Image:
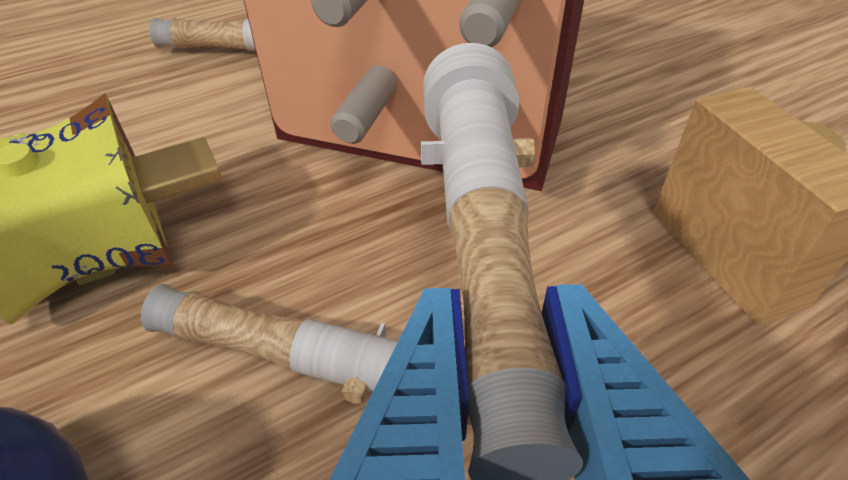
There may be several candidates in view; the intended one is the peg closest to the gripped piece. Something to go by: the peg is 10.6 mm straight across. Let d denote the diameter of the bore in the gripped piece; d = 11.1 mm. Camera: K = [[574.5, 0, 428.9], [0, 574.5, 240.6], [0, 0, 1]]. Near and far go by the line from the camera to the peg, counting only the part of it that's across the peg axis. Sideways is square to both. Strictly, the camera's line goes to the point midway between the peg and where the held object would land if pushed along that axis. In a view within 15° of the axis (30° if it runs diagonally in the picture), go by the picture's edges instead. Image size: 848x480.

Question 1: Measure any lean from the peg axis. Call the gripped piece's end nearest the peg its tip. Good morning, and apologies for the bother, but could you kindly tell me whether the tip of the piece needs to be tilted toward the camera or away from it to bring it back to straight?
Toward
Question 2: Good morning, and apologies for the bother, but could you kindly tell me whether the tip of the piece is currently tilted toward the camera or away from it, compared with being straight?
Away
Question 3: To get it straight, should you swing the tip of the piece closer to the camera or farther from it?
closer
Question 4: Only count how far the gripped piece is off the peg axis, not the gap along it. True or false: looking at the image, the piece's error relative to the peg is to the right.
True
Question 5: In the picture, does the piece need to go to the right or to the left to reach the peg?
It needs to go to the left.
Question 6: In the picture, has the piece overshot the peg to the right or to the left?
It has overshot to the right.
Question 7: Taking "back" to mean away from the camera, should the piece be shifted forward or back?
forward
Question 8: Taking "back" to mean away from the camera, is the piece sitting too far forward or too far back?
too far back
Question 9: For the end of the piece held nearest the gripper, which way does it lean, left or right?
right
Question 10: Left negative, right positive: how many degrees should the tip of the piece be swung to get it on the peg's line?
17.7°
